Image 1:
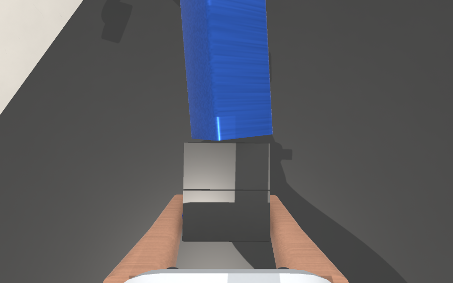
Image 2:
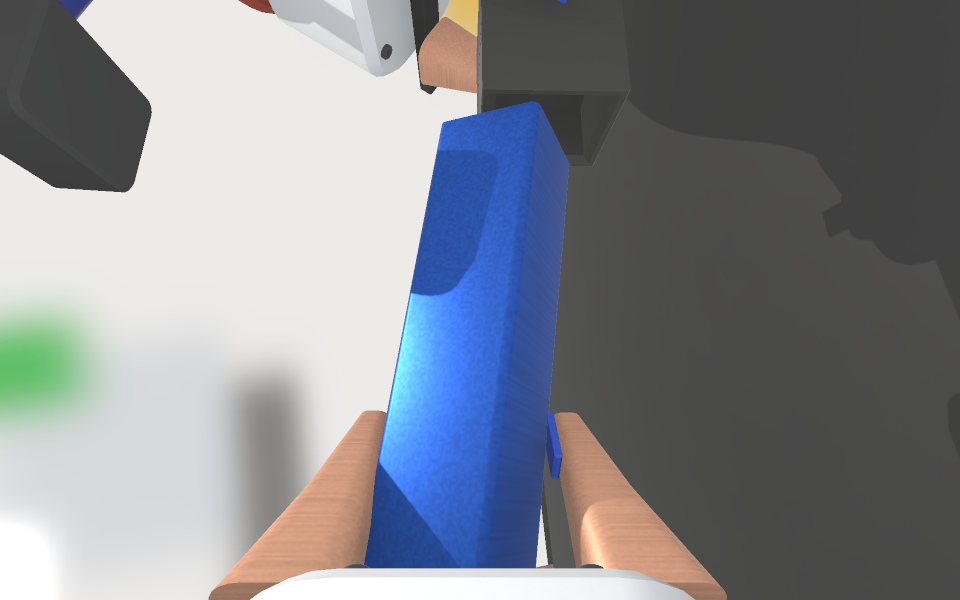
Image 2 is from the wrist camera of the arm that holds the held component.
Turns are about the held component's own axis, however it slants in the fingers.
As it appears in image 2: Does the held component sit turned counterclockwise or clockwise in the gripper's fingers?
counterclockwise
